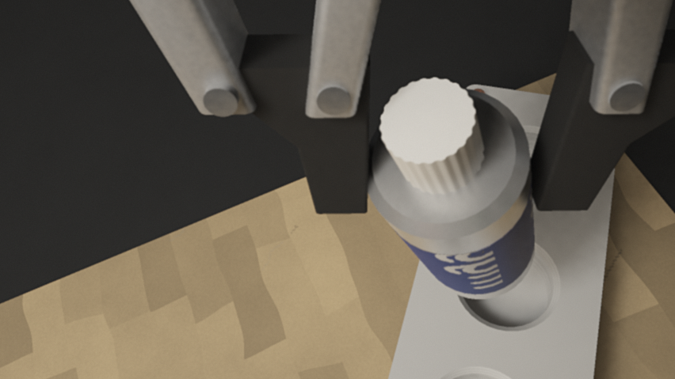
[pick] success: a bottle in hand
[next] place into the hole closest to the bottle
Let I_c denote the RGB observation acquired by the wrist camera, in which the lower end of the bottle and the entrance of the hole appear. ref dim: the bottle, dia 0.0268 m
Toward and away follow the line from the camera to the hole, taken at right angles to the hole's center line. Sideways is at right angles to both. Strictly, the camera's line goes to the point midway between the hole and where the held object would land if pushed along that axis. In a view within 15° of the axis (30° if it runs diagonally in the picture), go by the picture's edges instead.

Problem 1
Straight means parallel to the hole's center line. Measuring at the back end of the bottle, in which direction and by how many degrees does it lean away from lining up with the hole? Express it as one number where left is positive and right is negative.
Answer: +7.6°
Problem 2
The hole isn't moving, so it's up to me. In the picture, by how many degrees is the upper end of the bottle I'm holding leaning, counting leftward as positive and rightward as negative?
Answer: 7.6°
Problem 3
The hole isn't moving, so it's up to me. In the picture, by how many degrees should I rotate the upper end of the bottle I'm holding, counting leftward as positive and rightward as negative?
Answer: -7.6°
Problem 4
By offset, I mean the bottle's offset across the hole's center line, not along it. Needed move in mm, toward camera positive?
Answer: -8.8 mm
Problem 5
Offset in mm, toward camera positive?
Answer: 8.8 mm
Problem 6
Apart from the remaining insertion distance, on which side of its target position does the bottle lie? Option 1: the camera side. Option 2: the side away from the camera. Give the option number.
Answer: 1
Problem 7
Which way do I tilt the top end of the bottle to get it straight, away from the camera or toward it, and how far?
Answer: Away from the camera, 10.8 degrees
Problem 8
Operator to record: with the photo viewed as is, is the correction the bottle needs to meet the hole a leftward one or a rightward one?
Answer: Rightward
